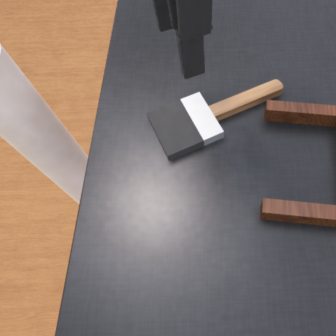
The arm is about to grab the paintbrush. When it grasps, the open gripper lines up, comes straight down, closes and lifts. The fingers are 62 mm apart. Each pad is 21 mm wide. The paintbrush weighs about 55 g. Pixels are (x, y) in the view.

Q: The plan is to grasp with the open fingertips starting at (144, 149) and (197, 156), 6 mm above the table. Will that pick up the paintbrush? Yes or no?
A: No
